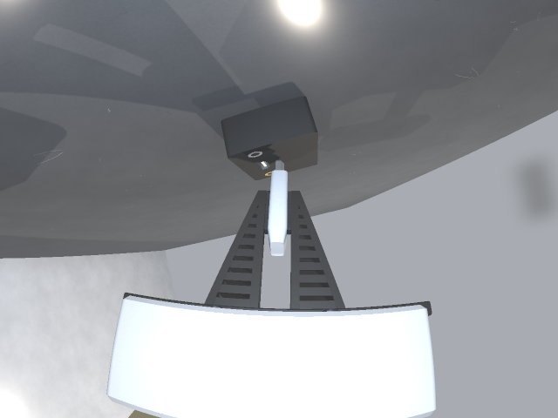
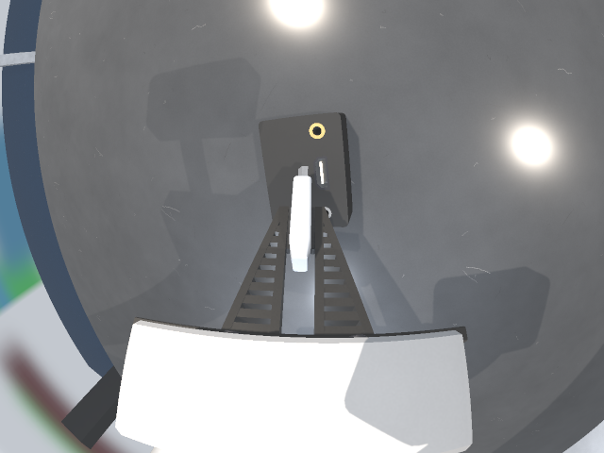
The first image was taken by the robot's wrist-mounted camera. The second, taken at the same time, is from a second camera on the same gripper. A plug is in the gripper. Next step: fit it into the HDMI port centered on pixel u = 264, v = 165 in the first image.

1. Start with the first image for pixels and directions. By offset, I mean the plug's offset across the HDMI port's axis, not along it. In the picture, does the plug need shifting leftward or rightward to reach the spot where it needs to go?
It needs shifting leftward.
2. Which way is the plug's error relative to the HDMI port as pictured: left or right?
Right
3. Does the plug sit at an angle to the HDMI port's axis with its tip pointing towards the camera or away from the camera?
away
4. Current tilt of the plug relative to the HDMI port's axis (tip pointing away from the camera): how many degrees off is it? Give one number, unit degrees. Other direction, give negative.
+30.9
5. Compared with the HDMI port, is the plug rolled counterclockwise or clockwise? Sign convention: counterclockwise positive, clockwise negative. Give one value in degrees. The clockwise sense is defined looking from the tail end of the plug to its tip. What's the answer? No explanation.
-11.0
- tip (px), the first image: [280, 169]
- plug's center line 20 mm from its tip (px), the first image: [279, 198]
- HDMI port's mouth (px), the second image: [321, 173]
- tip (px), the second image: [303, 176]
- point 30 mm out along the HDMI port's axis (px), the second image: [304, 189]
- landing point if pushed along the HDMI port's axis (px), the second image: [305, 174]
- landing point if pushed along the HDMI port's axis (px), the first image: [278, 161]
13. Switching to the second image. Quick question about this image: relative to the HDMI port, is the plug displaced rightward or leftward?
It's displaced leftward.
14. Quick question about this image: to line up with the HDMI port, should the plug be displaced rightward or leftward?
It should be displaced rightward.
